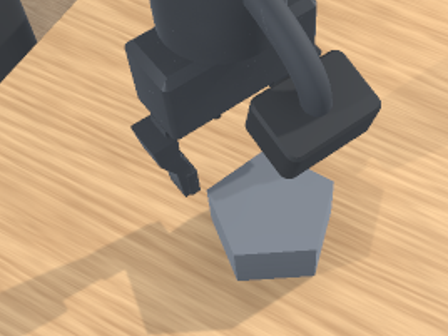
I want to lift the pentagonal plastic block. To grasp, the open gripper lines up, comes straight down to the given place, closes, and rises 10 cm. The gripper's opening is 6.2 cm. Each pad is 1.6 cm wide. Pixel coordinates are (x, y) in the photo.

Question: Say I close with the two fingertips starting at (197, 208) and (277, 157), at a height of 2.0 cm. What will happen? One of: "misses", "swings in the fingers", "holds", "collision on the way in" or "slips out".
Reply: holds
